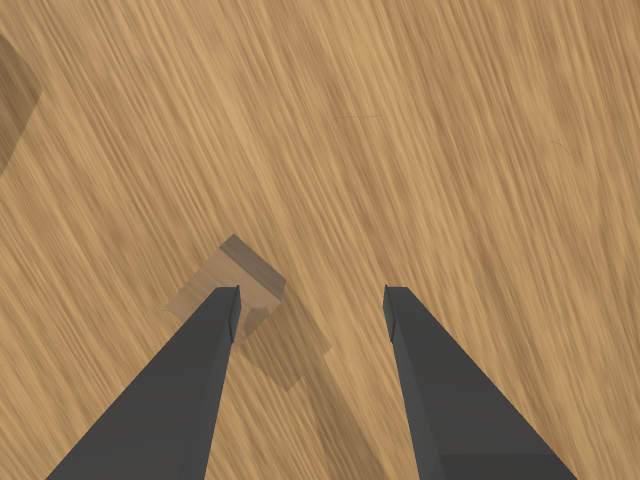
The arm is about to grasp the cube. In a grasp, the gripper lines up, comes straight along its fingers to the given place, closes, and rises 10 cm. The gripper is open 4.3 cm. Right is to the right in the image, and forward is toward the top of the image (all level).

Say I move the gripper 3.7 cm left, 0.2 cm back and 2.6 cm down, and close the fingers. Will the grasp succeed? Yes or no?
No

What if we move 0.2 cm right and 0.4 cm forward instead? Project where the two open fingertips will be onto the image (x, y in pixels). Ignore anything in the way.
(247, 282) and (391, 282)

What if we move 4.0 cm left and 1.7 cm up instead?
(71, 318) and (239, 318)
